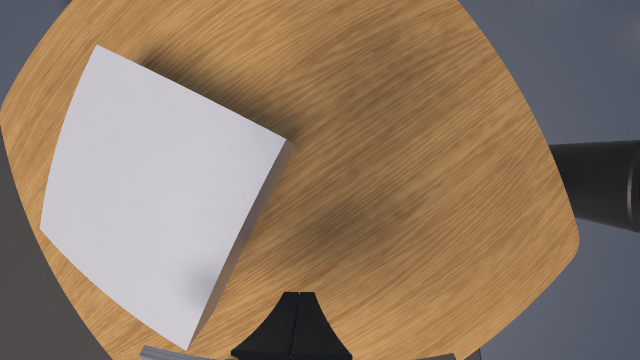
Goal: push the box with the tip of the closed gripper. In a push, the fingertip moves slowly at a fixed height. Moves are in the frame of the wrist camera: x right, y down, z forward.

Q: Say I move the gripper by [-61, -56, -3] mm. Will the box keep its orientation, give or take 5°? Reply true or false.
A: false

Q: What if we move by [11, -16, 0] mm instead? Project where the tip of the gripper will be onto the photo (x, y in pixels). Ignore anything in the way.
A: [325, 264]

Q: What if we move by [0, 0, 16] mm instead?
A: [301, 284]

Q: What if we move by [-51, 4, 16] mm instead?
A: [207, 285]

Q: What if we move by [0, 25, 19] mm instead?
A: [302, 324]

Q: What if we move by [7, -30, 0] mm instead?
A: [315, 233]
